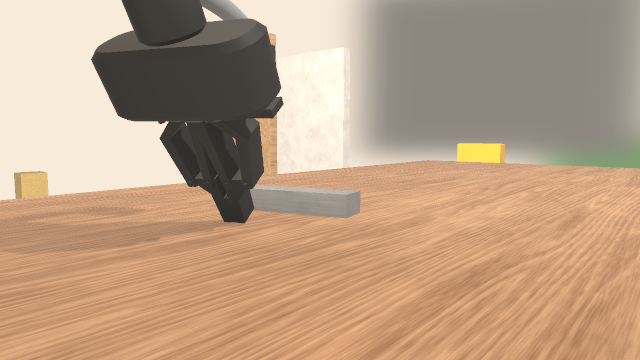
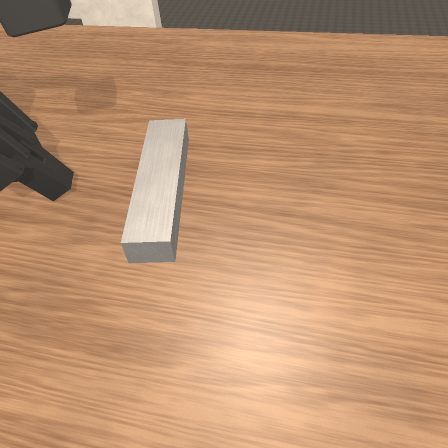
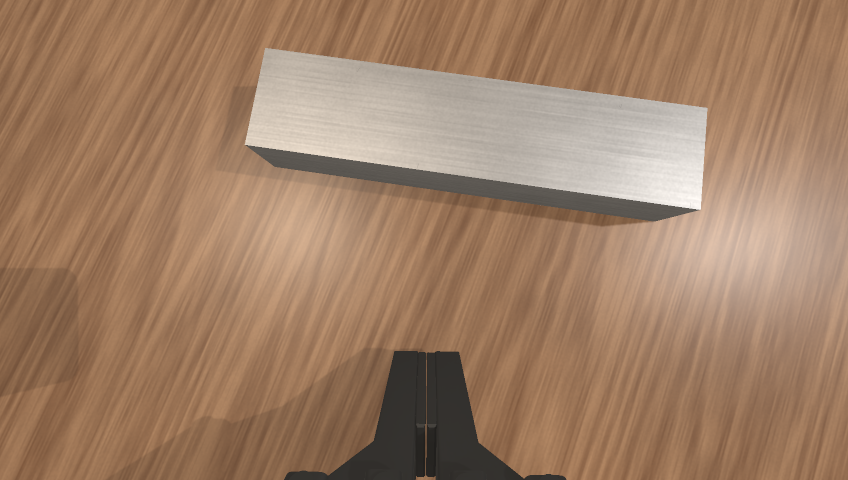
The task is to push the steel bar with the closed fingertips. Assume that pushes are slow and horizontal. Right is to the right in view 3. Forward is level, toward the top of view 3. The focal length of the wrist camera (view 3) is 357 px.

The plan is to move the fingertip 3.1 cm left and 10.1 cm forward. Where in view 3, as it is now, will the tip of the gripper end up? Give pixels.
(329, 49)

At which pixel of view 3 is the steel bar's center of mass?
(471, 140)

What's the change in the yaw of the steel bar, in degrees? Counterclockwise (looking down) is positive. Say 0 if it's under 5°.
-34

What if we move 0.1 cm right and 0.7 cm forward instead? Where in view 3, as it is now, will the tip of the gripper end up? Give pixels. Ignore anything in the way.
(431, 350)

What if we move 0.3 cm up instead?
(426, 378)
